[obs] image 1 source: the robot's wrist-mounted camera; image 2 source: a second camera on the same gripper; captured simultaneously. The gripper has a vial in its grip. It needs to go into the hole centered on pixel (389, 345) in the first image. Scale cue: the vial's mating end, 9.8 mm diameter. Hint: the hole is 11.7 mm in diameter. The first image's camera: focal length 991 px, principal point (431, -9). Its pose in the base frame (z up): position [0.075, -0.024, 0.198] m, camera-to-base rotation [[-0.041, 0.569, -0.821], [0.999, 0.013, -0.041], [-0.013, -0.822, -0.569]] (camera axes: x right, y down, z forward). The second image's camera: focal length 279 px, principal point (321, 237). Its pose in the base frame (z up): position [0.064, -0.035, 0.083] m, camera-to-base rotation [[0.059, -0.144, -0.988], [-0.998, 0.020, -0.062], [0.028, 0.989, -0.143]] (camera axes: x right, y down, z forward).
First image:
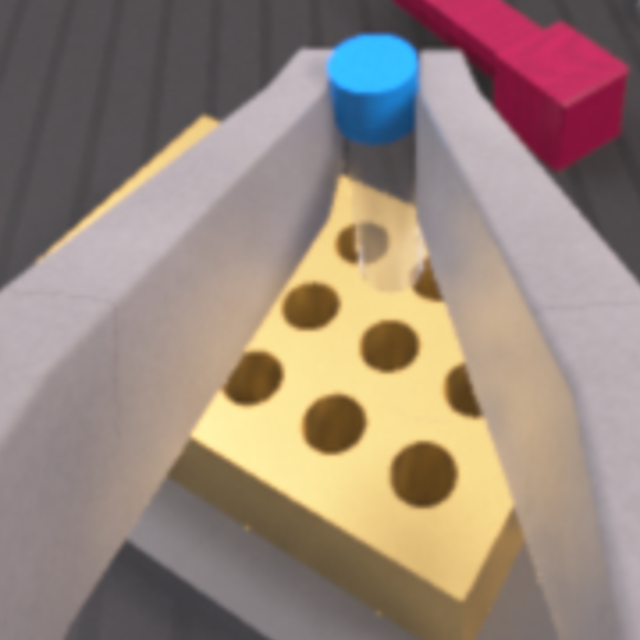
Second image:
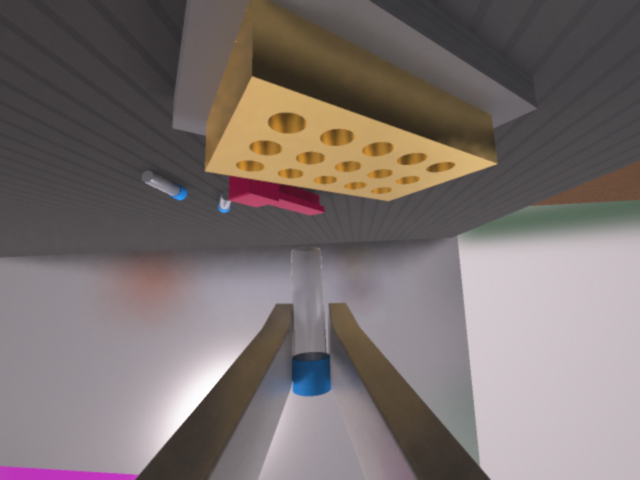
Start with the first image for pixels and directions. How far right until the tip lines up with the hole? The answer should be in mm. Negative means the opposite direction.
-1.2
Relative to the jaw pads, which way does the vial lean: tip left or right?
Right
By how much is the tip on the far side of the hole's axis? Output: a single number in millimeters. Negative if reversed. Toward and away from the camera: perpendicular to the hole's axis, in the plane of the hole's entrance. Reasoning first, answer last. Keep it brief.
The first image: tip at (392, 269), hole at (389, 345)
The second image: tip at (305, 249), hole at (310, 158)
Let g be the gap along the axis, d the offset away from the first image's camera, and s the offset to the right in the first image
s ≈ 1.2 mm
In the first image it looks 11.2 mm out along the axis: 0.58 g + 0.81 d = 11.2
In the second image it looks 28.5 mm out along the axis: 0.91 g + 0.41 d + 0.04 s = 28.5
Solving: g = 37.0 mm, d = -12.6 mm
=> -12.6
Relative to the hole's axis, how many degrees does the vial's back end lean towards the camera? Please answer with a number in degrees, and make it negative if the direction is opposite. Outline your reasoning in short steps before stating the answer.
Tip at (392, 269)
30 mm back along its center line: (378, 130)
If it were straight, that would be at (384, 126)
The difference has a component of 3.8 px towards the camera
At about 4.9 px/mm, that's 3.8 / 4.9 = 0.8 mm
Its back end leans asin(0.8 / 30) = 2° that way, so its tip points away from the camera
=> 2
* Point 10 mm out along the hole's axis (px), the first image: (387, 311)
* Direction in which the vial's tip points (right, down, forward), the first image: [0.04, 0.81, 0.59]
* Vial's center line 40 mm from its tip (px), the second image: (311, 380)
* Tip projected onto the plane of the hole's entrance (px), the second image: (303, 143)
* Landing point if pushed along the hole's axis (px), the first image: (399, 406)
